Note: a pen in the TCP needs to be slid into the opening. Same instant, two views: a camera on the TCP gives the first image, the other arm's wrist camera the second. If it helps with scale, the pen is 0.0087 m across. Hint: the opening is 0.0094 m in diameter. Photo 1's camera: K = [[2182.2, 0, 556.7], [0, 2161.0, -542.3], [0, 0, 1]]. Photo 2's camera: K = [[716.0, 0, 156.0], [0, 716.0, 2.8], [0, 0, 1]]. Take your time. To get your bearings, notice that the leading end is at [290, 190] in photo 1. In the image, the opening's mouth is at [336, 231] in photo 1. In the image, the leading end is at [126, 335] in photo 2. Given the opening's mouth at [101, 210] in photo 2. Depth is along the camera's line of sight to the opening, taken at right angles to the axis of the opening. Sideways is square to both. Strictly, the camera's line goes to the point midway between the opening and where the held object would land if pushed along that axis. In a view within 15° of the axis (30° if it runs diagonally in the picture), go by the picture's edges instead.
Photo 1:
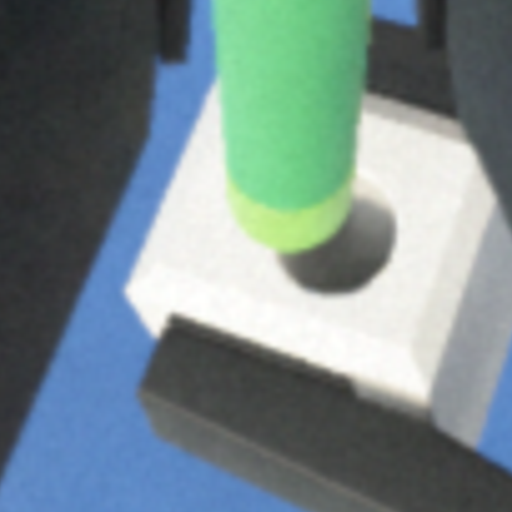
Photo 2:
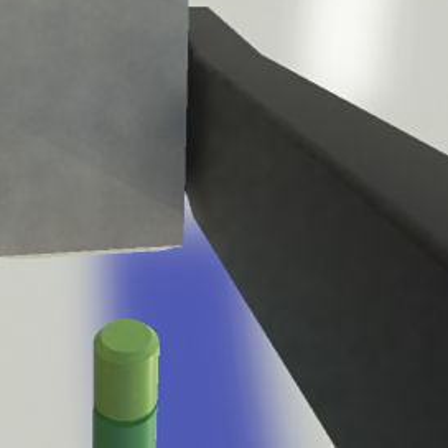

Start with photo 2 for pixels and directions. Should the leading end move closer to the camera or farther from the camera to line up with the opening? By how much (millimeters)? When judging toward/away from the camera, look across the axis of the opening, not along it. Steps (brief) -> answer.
Photo 2: leading end at [126, 335], opening at [101, 210]
Photo 1: leading end at [290, 190], opening at [336, 231]
Let g be the gap along the axis, d the offset away from photo 2's camera, and s the offset to the right in photo 2
s ≈ 2.9 mm
In photo 2 it looks 15.9 mm out along the axis: 0.83 g - 0.56 d + 0.01 s = 15.9
In photo 1 it looks -2.0 mm across the axis (right is positive): -0.79 d - 0.61 s = -2.0
Solving: g = 19.3 mm, d = 0.3 mm
Answer: closer, 0.3 mm
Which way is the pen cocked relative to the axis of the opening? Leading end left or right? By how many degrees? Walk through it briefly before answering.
Leading end at [126, 335]
10 mm back along its center line: [125, 400]
If it were straight, that would be at [126, 393]
The difference has a component of 2.0 px left
At about 7.37 px/mm, that's 2.0 / 7.37 = 0.3 mm
Its back end leans asin(0.3 / 10) = 2° that way, so its leading end points right
Answer: right, 2 degrees
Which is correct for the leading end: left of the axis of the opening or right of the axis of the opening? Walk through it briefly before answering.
Leading end at [126, 335], opening at [101, 210]
Gap along the axis ≈ 19.5 mm
Pushed straight in, it lands at [125, 208]
Its miss has a component of 23.5 px right
Scale that way ≈ 8.12 px/mm
Offset = 23.5 / 8.12 = 2.9 mm
Answer: right
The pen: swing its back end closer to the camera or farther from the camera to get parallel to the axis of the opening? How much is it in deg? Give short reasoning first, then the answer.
Leading end at [126, 335]
10 mm back along its center line: [125, 400]
If it were straight, that would be at [126, 393]
The difference has a component of 6.9 px closer to the camera
At about 6.14 px/mm, that's 6.9 / 6.14 = 1.1 mm
Its back end leans asin(1.1 / 10) = 6° that way, so its leading end points farther from the camera
Answer: farther, 6 degrees
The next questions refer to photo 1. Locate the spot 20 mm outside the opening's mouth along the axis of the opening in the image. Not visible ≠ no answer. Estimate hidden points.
[308, 148]
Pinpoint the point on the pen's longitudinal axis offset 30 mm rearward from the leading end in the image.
[292, 36]
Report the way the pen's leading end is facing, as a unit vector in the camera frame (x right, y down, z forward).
[-0.10, 0.57, 0.81]
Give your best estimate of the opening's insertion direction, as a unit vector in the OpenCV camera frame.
[0.01, 0.58, 0.82]
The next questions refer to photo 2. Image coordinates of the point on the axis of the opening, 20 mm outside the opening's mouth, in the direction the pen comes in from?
[104, 341]
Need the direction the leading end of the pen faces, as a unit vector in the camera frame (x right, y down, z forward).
[0.03, -0.98, -0.20]
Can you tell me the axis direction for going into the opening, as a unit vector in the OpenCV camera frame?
[0.01, -0.95, -0.31]
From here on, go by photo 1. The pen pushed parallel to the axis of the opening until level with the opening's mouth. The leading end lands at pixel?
[319, 267]
